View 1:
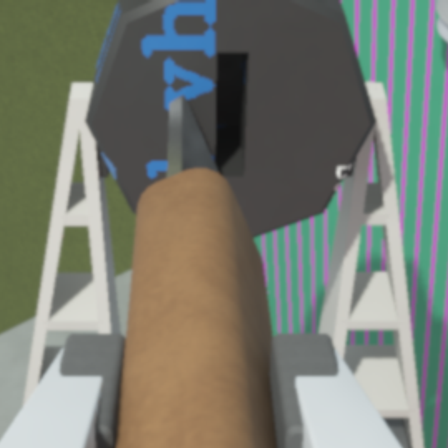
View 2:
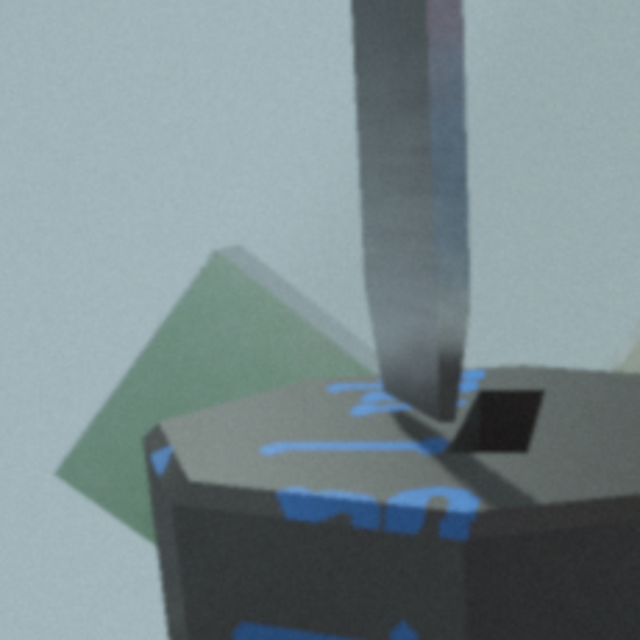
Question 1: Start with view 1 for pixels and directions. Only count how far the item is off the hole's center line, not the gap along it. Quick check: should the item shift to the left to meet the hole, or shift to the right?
It should shift to the right.
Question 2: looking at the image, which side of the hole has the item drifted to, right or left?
left
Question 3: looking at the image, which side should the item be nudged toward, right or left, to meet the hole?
right
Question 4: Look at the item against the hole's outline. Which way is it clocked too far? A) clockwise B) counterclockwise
B
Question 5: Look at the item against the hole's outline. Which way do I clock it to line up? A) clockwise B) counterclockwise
A
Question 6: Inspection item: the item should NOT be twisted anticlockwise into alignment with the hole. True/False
True
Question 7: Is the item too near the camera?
No
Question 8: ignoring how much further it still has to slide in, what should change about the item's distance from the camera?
make it closer
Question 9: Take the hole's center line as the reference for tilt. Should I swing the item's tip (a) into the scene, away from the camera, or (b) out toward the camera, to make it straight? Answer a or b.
b
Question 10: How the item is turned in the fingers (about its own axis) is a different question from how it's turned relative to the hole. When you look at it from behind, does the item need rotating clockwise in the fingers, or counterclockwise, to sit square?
clockwise
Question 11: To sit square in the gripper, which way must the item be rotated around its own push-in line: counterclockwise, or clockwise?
It must be rotated clockwise, by 23 degrees.
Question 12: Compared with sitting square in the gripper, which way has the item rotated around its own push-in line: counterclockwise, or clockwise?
It has rotated counterclockwise, by 23 degrees.
